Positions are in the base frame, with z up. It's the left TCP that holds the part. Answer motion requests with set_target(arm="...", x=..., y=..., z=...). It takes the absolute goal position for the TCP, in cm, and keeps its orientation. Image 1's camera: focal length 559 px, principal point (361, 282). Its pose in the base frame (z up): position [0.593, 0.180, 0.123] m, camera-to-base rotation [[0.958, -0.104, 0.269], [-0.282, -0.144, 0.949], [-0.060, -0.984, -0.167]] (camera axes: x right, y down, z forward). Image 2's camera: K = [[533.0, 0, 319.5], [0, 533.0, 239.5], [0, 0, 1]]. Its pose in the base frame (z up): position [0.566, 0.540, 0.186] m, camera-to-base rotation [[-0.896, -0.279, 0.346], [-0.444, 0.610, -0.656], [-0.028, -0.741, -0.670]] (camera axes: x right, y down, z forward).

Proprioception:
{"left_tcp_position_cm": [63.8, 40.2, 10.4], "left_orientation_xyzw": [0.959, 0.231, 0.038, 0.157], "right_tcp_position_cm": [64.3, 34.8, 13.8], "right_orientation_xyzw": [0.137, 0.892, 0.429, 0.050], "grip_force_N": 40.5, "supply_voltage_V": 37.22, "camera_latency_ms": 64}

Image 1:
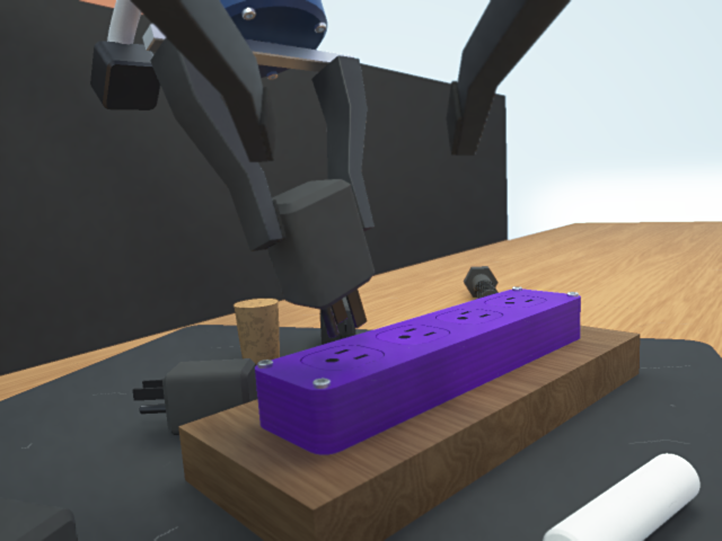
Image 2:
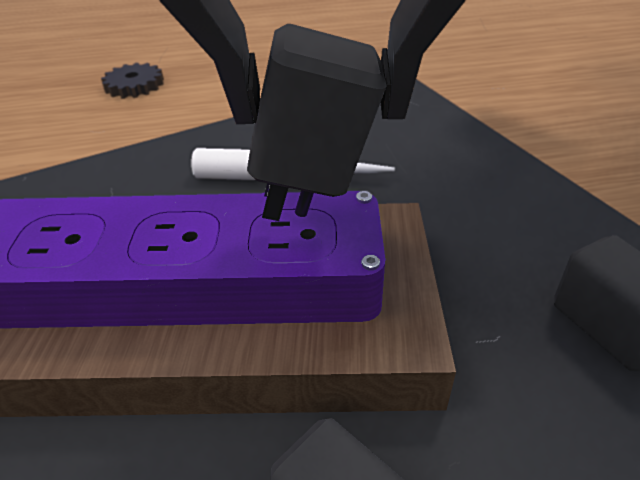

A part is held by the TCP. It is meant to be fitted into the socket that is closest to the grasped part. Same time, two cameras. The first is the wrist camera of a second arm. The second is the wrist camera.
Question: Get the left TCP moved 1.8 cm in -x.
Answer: set_target(arm="left", x=62.0, y=40.2, z=10.4)
